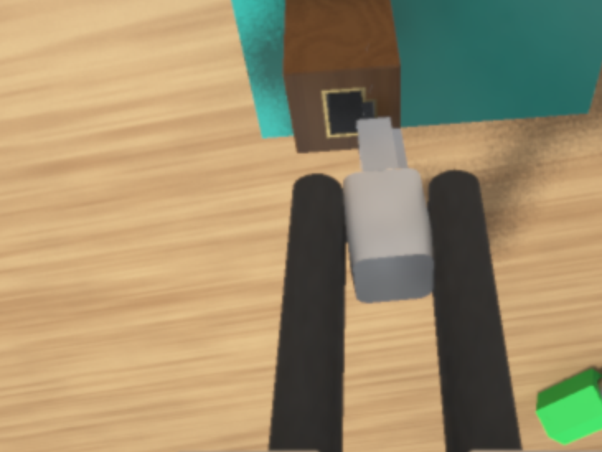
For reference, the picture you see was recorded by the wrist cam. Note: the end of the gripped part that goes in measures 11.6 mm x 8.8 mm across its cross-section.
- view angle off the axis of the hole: 45.2°
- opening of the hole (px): (345, 113)
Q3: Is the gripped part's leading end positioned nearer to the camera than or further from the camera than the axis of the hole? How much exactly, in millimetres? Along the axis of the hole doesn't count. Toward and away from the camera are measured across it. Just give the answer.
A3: 5 mm further
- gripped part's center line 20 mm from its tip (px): (384, 214)
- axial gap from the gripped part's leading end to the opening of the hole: 3 mm
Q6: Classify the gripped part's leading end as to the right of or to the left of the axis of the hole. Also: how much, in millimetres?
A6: 5 mm right
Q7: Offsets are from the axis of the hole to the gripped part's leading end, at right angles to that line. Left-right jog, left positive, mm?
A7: 5 mm
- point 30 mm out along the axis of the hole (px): (353, 236)
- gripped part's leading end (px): (374, 138)
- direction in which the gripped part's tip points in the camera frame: [-0.06, -0.65, 0.75]
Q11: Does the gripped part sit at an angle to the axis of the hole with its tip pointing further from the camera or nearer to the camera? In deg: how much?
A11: 3.3° further
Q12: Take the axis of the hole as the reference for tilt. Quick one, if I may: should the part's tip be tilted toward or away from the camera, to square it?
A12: Toward
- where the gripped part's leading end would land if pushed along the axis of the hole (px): (373, 126)
